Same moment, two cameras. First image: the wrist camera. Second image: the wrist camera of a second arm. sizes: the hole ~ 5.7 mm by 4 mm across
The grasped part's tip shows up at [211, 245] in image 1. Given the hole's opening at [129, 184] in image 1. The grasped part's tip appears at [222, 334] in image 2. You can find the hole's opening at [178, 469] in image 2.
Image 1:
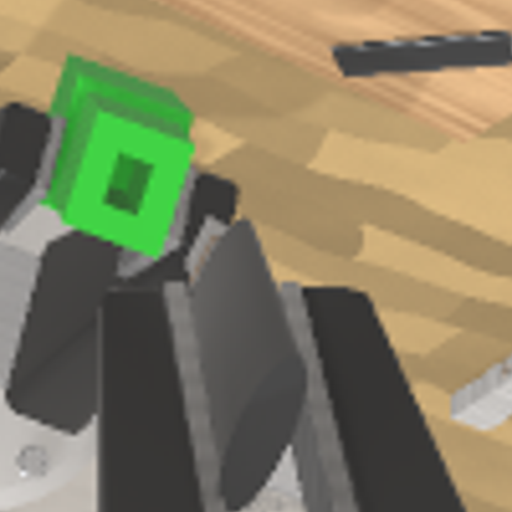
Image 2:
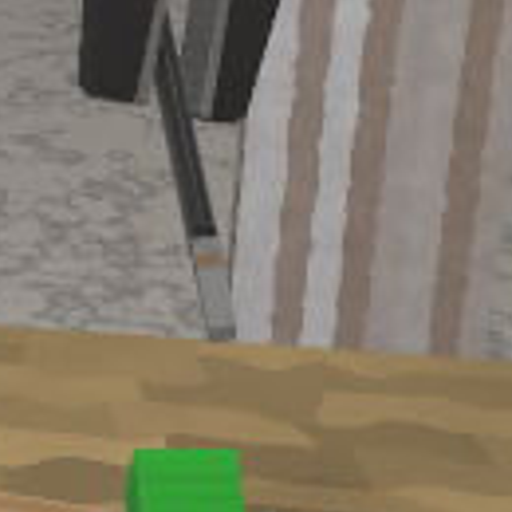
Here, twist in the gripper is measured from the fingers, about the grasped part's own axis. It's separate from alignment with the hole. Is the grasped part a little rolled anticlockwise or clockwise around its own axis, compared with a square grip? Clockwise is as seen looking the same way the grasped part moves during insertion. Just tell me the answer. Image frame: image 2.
clockwise
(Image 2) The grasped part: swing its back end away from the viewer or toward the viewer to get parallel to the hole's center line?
away
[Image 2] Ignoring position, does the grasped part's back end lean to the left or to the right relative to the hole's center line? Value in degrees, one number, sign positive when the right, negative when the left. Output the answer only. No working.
-5
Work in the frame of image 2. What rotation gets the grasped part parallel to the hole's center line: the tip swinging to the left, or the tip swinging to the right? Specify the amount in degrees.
5 degrees left
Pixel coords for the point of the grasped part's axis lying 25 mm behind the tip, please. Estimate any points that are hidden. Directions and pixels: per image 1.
[231, 320]
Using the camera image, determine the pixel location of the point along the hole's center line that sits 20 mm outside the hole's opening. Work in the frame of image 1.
[152, 229]
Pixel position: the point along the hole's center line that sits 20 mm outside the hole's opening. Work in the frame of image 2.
[161, 303]
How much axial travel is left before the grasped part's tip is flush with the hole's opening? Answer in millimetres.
15.8 mm
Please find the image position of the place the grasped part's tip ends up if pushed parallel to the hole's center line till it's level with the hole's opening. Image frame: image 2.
[240, 468]
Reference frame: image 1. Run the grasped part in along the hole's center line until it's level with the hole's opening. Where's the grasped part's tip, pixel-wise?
[188, 208]
